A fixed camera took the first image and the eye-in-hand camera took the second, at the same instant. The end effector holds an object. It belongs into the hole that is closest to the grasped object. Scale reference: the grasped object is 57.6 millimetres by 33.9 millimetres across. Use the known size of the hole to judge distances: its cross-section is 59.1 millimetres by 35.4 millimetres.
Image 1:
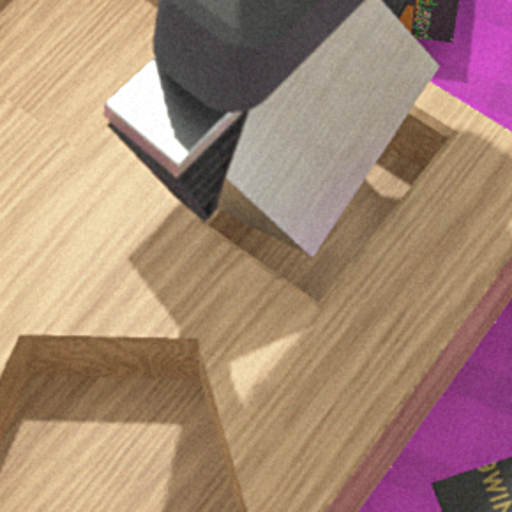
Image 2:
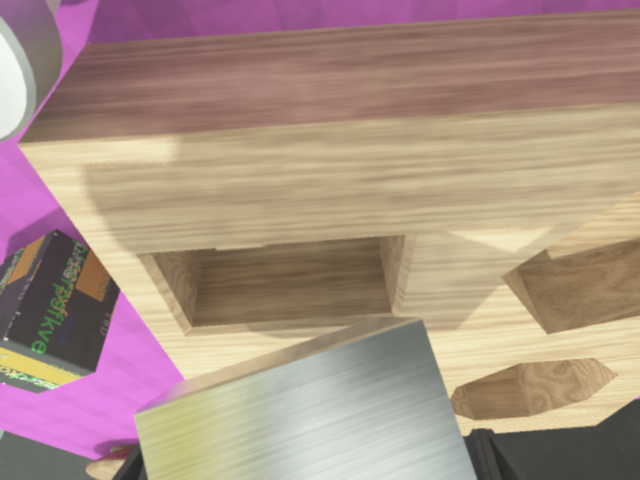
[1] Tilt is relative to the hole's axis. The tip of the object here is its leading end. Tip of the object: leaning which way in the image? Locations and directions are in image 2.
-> Left

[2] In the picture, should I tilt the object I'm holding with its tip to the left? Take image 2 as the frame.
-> No

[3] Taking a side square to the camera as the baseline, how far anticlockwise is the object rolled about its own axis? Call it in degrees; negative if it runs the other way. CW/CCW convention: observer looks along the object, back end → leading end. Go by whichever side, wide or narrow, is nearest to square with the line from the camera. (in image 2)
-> 0

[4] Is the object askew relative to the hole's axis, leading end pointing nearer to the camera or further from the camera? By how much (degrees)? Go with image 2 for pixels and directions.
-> Nearer, 31 deg

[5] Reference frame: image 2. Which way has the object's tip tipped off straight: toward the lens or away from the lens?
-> Toward the lens, by 31°.

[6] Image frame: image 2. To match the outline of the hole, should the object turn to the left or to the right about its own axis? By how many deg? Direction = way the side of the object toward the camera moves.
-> Left, 2 deg

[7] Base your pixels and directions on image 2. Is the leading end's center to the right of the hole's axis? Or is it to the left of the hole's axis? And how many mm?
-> Left, 0.7 mm

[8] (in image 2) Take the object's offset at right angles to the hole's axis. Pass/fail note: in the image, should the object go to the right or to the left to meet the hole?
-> To the right
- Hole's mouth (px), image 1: (330, 177)
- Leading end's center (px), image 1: (334, 142)
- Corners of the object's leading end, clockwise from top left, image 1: (352, 40), (437, 69), (313, 255), (232, 214)
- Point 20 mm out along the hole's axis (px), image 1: (332, 138)
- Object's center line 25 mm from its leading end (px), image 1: (280, 88)
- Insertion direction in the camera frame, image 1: [0.02, 0.63, 0.78]
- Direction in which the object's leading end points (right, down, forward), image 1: [0.56, 0.62, 0.55]
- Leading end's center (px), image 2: (283, 353)
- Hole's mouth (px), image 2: (286, 292)
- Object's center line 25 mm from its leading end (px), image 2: (315, 463)
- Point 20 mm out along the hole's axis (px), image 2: (286, 366)
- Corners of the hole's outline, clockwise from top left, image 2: (147, 258), (407, 240), (392, 318), (190, 333)
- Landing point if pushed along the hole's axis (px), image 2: (283, 292)
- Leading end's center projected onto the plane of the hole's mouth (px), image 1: (332, 175)

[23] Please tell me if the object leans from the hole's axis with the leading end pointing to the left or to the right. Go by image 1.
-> Right

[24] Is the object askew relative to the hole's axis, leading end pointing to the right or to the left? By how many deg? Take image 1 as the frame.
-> Right, 34 deg
